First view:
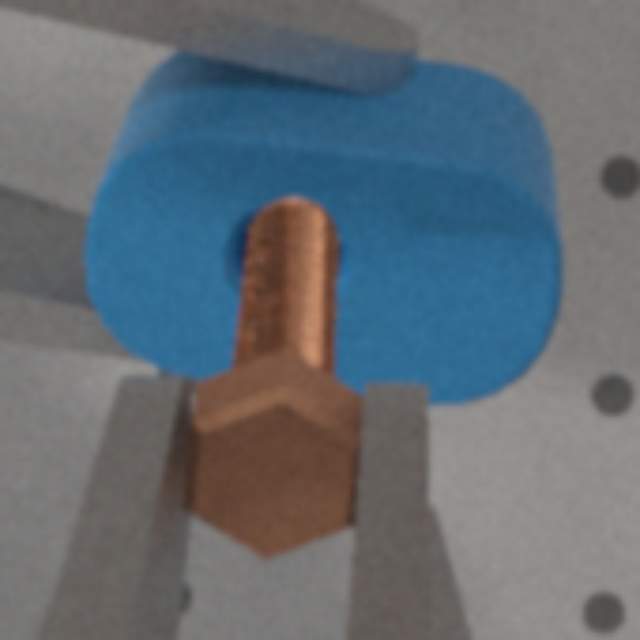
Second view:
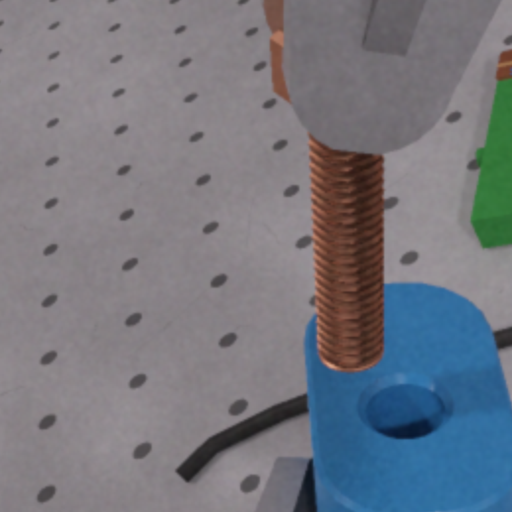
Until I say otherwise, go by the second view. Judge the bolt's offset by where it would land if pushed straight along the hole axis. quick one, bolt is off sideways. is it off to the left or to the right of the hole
to the left
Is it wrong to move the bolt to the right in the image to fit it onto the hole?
No
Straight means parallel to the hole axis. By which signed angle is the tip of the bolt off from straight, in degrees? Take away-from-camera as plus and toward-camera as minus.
-2°
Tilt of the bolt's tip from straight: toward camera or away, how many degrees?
Toward, 2°
